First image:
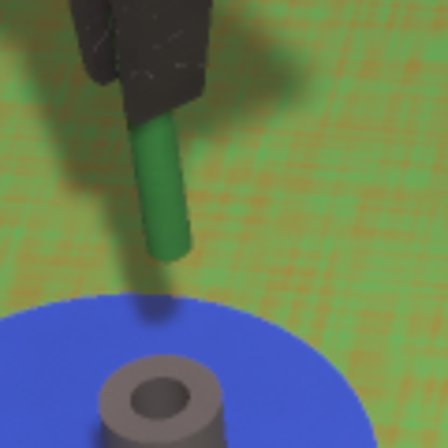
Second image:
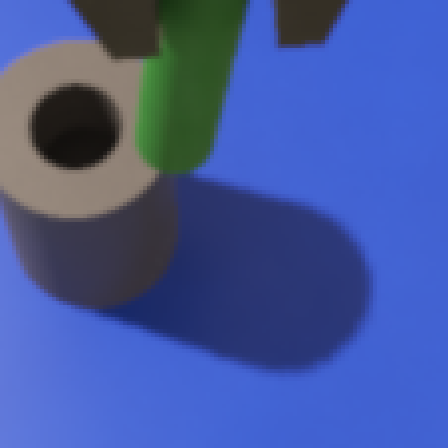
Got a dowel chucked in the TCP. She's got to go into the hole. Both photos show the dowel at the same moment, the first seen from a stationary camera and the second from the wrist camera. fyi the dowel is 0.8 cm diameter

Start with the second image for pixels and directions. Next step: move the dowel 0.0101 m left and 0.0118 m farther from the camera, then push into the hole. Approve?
Not yet. Swing the dowel's top 5° left, pivoting on its leading end. Then make that move, and slide it straight in.
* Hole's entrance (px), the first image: [159, 398]
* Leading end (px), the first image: [170, 251]
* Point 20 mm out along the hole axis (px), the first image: [149, 314]
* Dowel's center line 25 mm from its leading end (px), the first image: [152, 131]
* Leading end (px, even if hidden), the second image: [174, 140]
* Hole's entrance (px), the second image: [75, 126]
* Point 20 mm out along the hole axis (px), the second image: [60, 48]
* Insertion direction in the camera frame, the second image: [0.02, 0.38, 0.92]
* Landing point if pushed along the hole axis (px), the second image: [178, 212]
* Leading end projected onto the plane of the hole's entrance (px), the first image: [180, 337]
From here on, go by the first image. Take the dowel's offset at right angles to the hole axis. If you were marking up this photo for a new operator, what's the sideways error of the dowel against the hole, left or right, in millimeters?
Right, 4.9 mm
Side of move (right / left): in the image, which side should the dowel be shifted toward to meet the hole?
Left
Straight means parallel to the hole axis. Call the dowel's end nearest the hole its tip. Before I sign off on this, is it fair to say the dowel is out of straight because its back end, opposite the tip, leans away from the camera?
Yes
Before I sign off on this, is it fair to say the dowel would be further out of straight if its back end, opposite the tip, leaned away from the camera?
Yes
